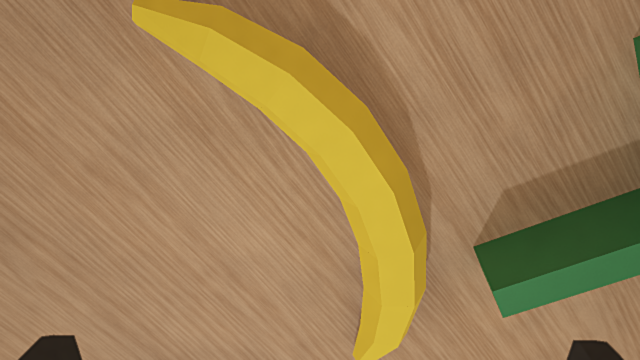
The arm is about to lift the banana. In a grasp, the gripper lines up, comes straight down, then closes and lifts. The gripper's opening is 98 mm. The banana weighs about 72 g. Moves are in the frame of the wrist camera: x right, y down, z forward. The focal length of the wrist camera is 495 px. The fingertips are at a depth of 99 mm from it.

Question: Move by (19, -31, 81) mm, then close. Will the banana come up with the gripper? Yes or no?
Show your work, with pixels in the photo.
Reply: Open fingertips: (240, 190) and (509, 192)
Their height above the table: 19 mm
Way in: clear.
The fingers overlap it by 5 mm from their tips.
They meet a corner or a slope.
That's too steep for friction to hold.
Answer: No

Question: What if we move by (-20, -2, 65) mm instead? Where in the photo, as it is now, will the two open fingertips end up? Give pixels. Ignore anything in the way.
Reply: (115, 276) and (410, 278)
